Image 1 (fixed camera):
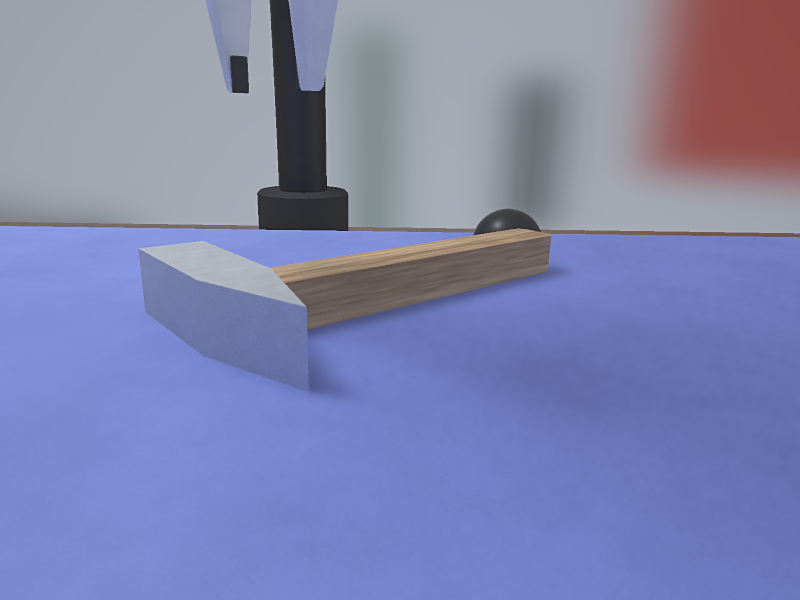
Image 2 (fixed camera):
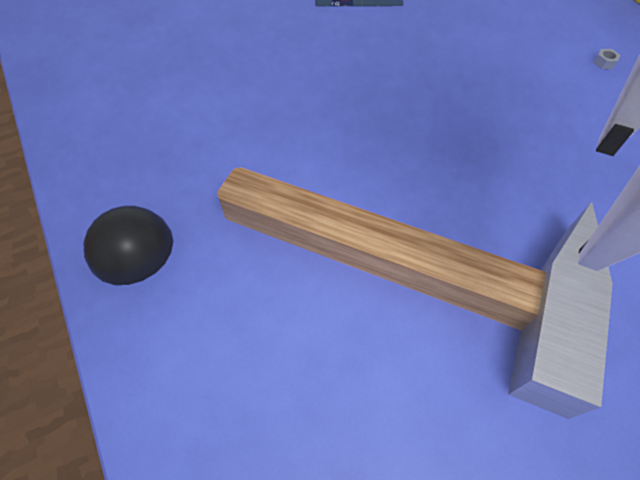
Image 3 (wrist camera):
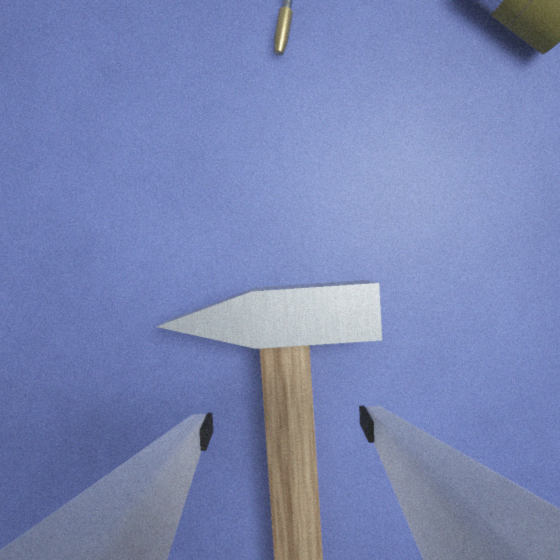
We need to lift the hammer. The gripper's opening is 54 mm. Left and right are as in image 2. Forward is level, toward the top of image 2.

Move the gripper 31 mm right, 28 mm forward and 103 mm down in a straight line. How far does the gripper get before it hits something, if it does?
About 76 mm
